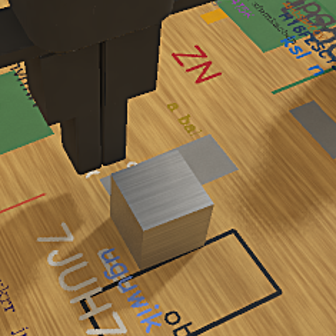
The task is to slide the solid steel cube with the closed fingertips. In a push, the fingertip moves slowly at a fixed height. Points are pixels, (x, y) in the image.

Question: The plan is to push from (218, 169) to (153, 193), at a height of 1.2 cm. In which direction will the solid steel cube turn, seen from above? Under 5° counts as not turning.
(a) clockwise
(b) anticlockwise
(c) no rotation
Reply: b
